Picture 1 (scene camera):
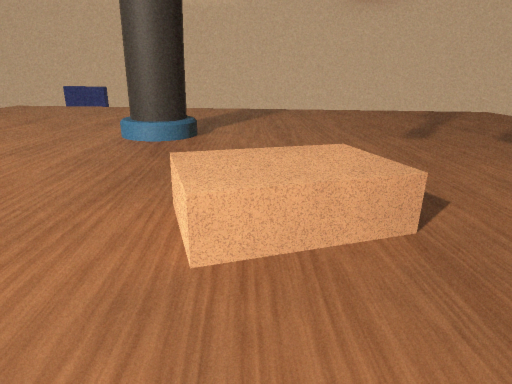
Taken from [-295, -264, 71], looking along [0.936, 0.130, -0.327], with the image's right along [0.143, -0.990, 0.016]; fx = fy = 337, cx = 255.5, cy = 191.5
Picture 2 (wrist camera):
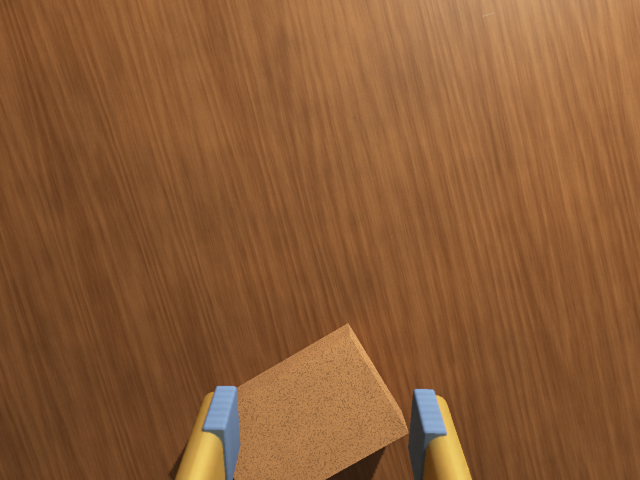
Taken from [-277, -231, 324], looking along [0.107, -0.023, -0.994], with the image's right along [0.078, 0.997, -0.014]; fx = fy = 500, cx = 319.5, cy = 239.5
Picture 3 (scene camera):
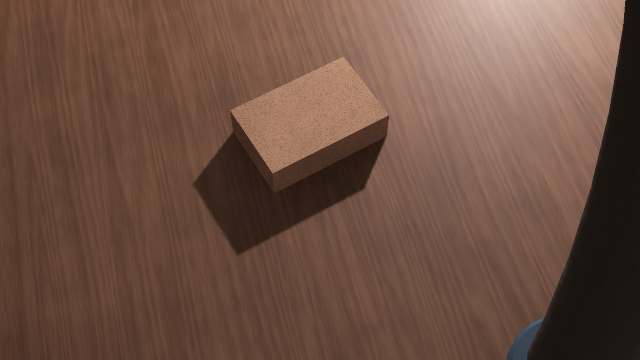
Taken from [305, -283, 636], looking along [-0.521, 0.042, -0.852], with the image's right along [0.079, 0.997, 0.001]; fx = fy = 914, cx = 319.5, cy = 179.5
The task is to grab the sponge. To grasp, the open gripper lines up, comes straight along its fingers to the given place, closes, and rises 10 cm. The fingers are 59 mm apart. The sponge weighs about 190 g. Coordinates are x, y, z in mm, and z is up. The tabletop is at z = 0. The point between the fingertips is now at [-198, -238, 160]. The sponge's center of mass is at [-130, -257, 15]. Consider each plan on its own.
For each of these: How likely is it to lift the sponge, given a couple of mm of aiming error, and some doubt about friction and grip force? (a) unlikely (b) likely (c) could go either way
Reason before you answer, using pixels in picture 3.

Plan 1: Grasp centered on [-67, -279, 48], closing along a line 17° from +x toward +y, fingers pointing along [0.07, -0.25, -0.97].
Open fingertips: [272, 138] and [299, 199]
Their height above the table: 48 mm
Way in: clear.
Between the pads: nothing. They close 15 mm short of it.
Answer: a

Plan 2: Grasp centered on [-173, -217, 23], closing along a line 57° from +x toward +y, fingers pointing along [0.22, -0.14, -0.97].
Open fingertips: [321, 59] and [383, 86]
Their height above the table: 23 mm
Way in: clear.
The fingers overlap it by 9 mm from their tips.
They meet a corner or a slope.
That's too steep for friction to hold.
Answer: a
